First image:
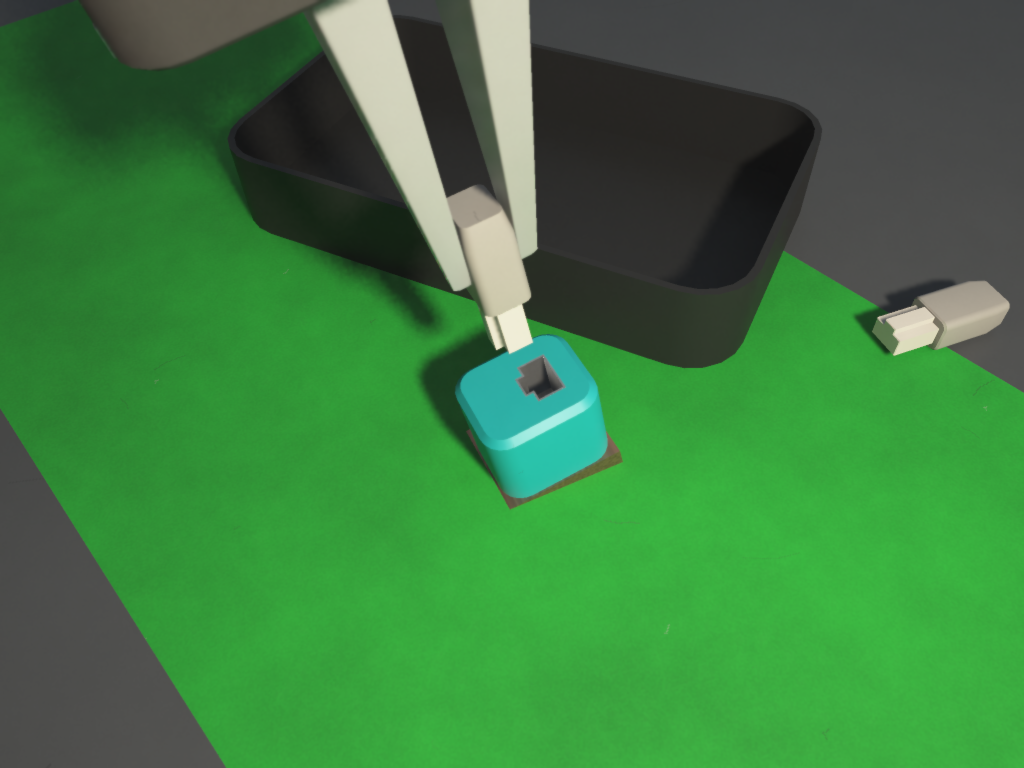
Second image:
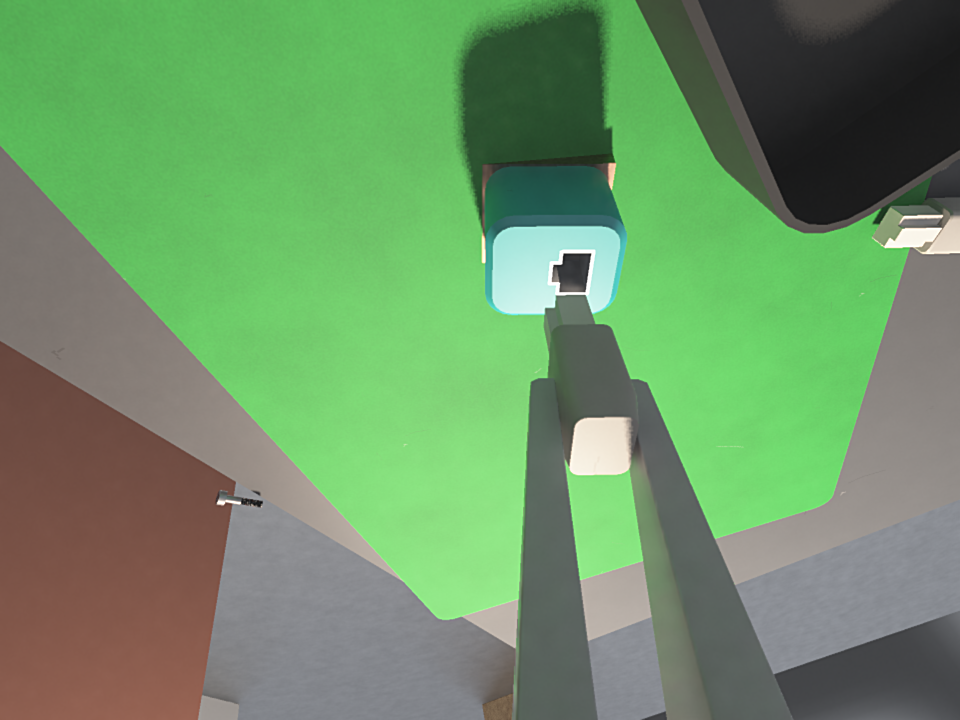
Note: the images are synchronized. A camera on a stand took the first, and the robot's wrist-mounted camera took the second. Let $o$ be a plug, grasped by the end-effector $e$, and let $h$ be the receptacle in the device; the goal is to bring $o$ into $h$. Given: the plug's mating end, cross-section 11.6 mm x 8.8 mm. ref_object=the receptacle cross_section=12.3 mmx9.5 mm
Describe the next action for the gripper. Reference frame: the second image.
Swing the plug's tail end 3° left and 6° away from the camera, pivoting on its leading end. Shift the plug 3.4 mm right and 2.7 mm away from the camera. Then push it straight in.
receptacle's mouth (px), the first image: (541, 377)
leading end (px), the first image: (511, 335)
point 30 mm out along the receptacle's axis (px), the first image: (521, 306)
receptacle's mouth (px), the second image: (574, 273)
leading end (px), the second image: (568, 315)
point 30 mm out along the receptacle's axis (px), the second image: (591, 353)
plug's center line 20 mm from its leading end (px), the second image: (582, 370)
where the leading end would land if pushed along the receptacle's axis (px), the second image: (559, 267)
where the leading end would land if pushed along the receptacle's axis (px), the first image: (525, 379)
